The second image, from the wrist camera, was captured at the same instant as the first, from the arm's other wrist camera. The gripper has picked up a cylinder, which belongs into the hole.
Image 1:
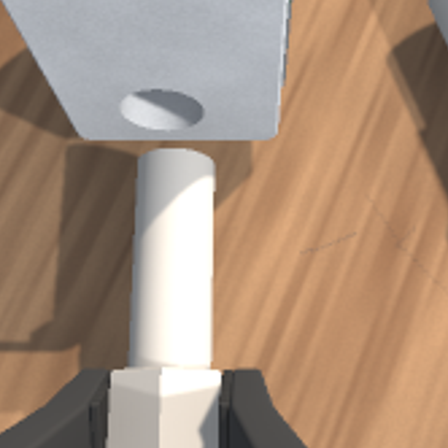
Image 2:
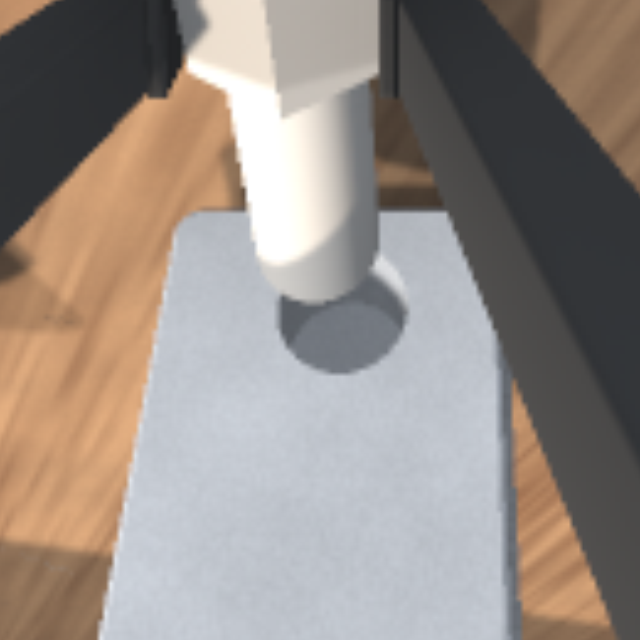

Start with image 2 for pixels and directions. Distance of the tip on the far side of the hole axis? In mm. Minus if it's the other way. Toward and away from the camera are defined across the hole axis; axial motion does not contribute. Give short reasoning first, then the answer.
Image 2: tip at (318, 242), hole at (342, 306)
Image 1: tip at (176, 164), hole at (162, 111)
Let g be the gap along the axis, d the offset away from image 2's camera, and s the offset to the right in image 2
s ≈ -2.2 mm
In image 2 it looks 8.0 mm out along the axis: 0.46 g + 0.89 d + 0.01 s = 8.0
In image 1 it looks 10.6 mm out along the axis: 0.88 g + 0.44 d + 0.15 s = 10.6
Solving: g = 10.7 mm, d = 3.5 mm
=> 3.5
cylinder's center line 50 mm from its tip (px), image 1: (168, 408)
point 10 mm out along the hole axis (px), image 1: (160, 155)
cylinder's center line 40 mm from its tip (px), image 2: (294, 48)
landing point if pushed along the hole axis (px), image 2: (323, 283)
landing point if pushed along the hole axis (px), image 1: (177, 118)

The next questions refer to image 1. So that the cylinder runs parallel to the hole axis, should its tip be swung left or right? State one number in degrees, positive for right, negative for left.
0
